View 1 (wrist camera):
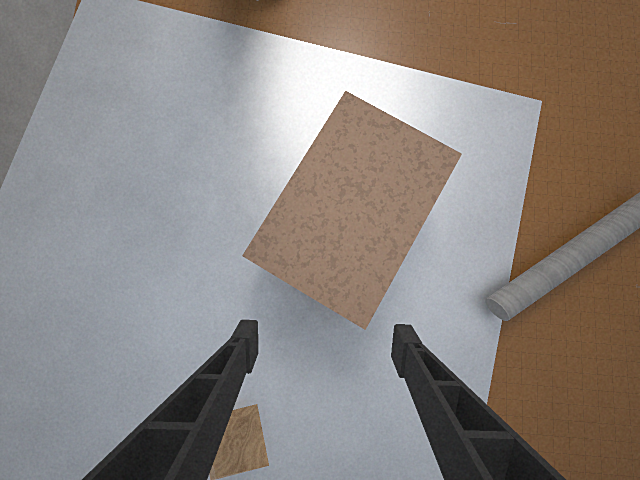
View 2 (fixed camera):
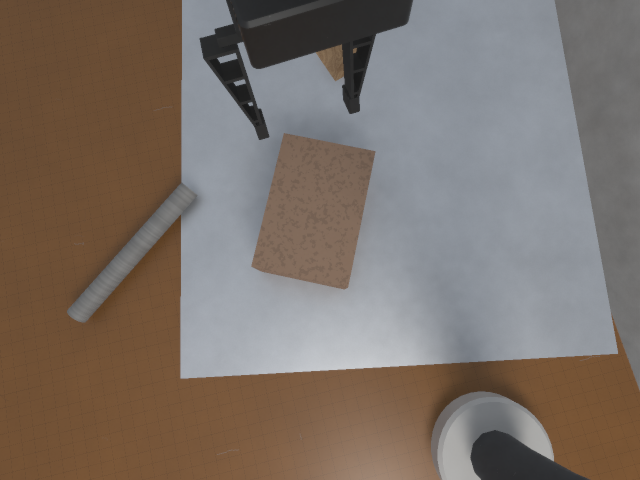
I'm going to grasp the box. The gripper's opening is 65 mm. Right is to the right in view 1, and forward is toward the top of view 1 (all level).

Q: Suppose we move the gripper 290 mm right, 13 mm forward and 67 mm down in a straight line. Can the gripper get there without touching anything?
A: No
